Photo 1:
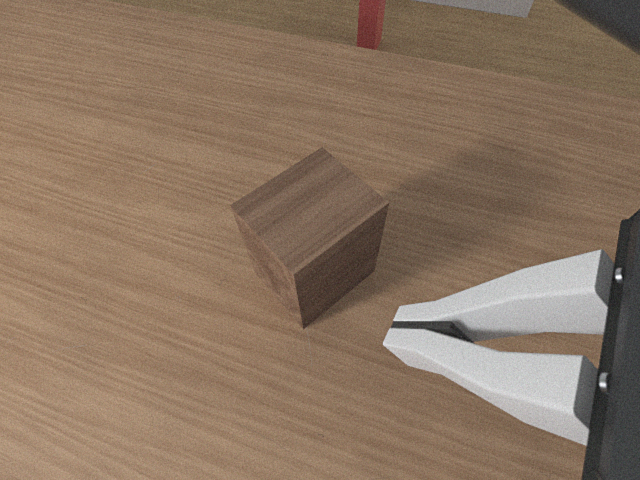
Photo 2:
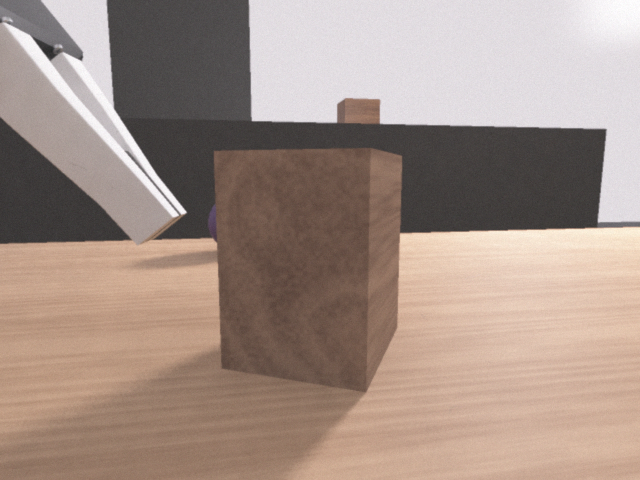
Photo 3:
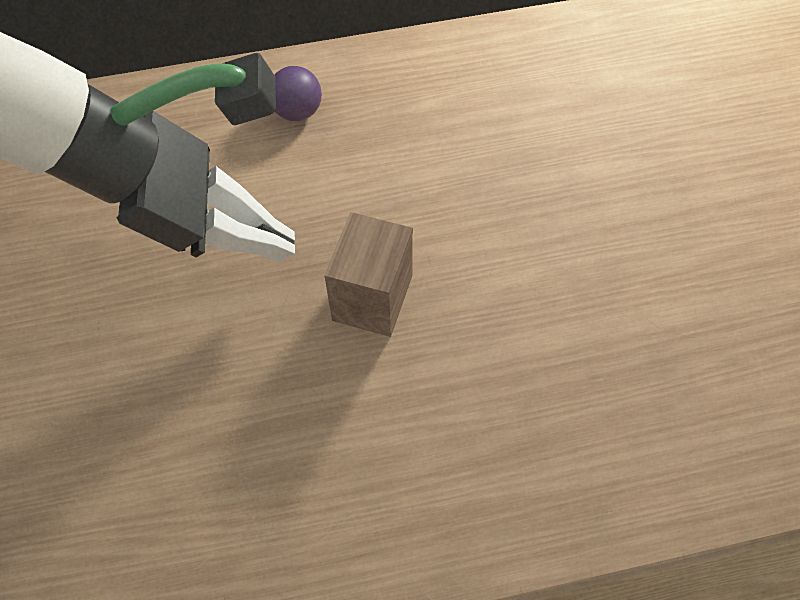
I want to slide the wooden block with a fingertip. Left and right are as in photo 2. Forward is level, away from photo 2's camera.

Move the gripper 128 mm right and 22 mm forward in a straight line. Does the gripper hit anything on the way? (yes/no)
yes
